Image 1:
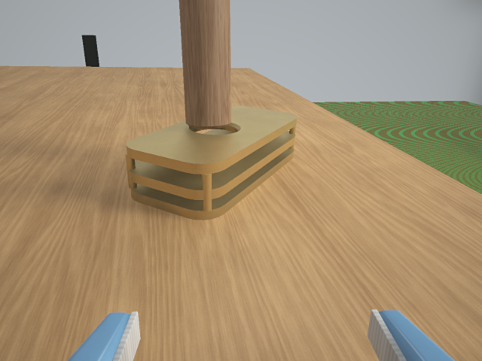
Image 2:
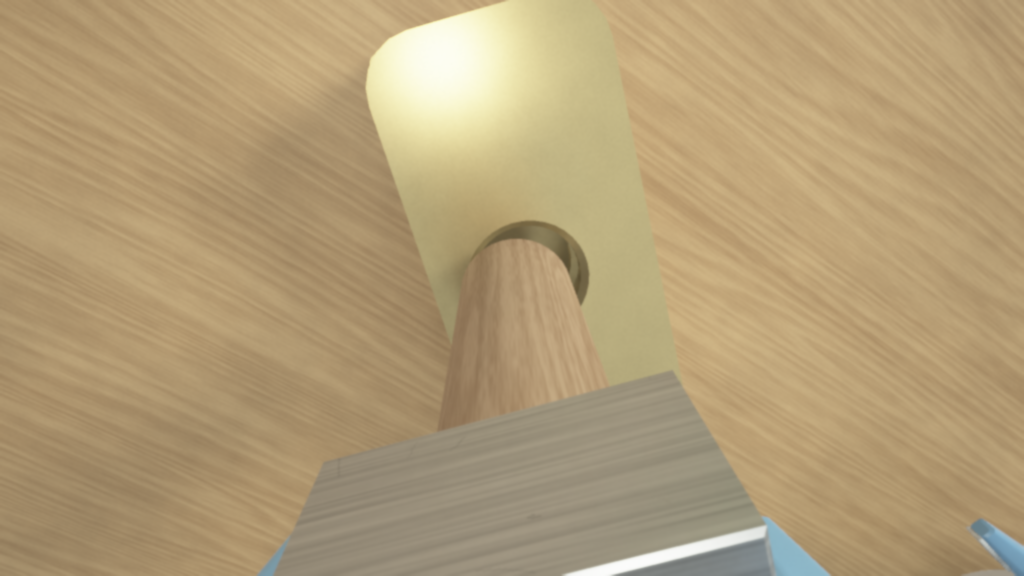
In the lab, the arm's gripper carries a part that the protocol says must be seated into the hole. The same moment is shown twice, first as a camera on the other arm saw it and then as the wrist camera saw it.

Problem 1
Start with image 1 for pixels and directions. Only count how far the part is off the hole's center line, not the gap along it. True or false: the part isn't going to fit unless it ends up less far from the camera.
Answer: True

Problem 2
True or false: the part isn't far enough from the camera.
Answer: False

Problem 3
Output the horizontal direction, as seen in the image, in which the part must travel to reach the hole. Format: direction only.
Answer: right

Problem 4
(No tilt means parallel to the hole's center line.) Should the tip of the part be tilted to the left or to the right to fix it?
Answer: The tip should be tilted to the left.

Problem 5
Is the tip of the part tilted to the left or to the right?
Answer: The tip is tilted to the right.

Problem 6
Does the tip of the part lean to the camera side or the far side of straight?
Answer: It leans to the camera side, by 4°.

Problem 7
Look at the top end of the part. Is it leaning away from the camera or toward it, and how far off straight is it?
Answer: Away from the camera, 4 degrees

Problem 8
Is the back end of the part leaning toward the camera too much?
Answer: No
